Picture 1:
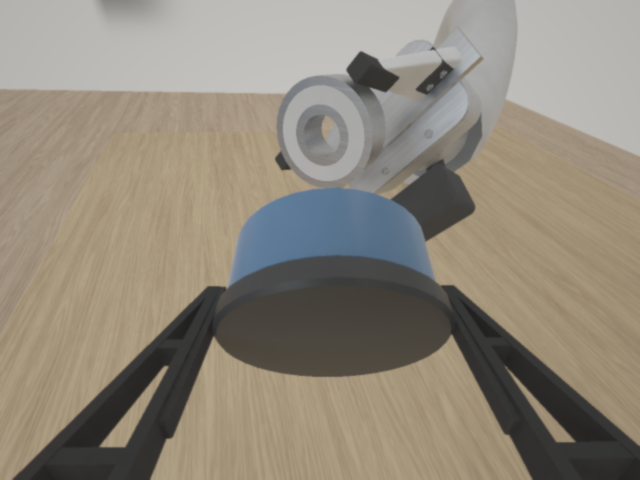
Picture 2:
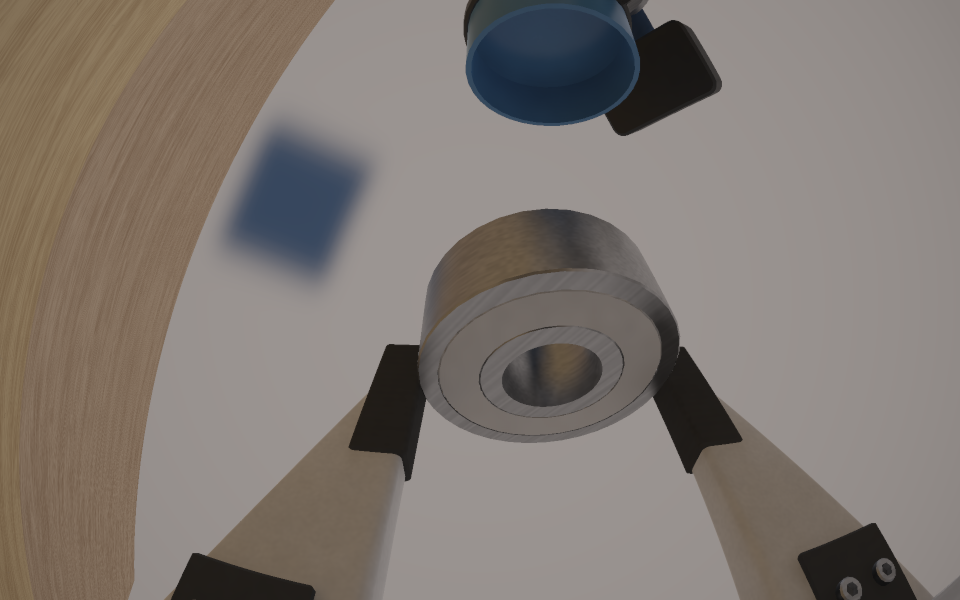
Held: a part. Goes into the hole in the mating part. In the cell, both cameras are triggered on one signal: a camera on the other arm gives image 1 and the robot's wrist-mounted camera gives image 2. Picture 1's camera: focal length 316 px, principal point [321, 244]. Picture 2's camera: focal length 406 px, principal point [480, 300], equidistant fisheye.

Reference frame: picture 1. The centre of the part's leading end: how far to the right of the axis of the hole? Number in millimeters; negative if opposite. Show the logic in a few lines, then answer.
Leading end at [321, 136], hole at [330, 257]
Gap along the axis ≈ 69.0 mm
Pushed straight in, it lands at [323, 272]
Its miss has a component of 7.1 px to the left
Scale that way ≈ 3.57 px/mm
Offset = 7.1 / 3.57 = 2.0 mm
Answer: -2.0
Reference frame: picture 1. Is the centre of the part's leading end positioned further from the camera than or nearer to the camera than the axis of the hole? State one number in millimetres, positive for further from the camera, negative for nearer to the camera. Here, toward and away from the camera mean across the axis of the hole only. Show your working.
Picture 1: leading end at [321, 136], hole at [330, 257]
Picture 2: leading end at [540, 311], hole at [553, 73]
Let g be the gap along the axis, d the offset away from picture 1's camera, and s the offset to the right in picture 1
s ≈ -2.0 mm
In picture 1 it looks 51.4 mm out along the axis: 0.81 g - 0.59 d - 0.01 s = 51.4
In picture 2 it looks -6.2 mm across the axis (right is positive): -0.62 d + 0.79 s = -6.2
Solving: g = 68.9 mm, d = 7.5 mm
Answer: 7.5
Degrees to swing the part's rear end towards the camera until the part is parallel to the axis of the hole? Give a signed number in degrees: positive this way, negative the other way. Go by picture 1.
22
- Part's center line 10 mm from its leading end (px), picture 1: [331, 132]
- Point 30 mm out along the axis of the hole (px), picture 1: [327, 183]
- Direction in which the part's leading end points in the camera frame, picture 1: [-0.46, 0.45, -0.76]
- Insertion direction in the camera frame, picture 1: [0.01, 0.78, -0.62]
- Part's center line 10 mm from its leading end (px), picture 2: [547, 348]
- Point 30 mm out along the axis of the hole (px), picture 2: [562, 157]
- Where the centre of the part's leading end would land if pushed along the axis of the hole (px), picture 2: [529, 63]
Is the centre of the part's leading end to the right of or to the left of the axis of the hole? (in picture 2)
Left
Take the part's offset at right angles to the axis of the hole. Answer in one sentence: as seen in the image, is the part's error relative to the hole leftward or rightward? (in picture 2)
Its error is leftward.
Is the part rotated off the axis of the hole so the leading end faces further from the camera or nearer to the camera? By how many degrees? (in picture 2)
34° further
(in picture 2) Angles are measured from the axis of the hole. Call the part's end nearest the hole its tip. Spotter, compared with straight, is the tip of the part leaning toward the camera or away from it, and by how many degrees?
Away from the camera, 34°
